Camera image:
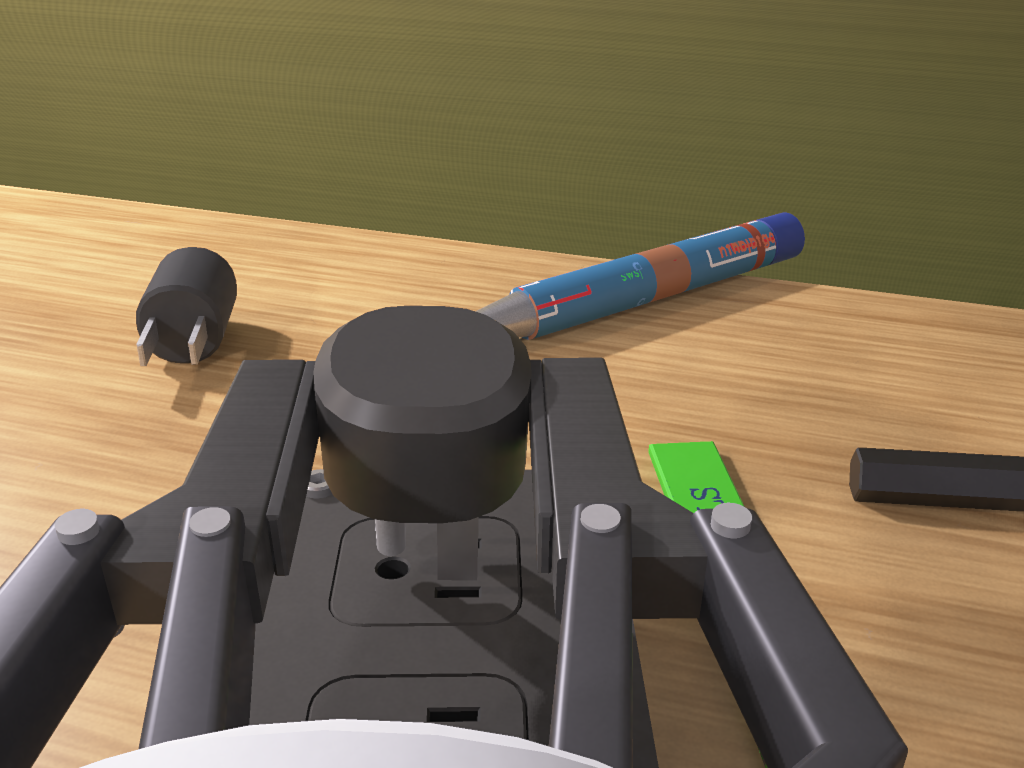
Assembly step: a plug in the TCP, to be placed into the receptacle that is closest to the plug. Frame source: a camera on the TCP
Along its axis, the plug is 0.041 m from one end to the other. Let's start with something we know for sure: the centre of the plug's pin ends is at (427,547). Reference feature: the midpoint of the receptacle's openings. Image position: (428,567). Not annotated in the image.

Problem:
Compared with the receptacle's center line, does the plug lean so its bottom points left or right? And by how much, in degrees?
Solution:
1 degree left
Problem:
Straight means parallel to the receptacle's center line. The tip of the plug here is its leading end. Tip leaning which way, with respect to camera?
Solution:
Away from the camera.
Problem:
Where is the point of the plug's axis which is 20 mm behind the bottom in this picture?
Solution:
(425,460)
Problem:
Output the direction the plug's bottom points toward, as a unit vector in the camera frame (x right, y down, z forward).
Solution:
[-0.04, 0.76, 0.65]
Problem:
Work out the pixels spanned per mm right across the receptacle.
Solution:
6.0
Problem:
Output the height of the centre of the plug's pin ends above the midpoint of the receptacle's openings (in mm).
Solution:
4.2
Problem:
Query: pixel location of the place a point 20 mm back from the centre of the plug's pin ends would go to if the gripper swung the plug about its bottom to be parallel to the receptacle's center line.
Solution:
(422,444)
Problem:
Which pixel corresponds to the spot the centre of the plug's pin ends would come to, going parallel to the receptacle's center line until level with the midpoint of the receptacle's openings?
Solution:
(428,567)
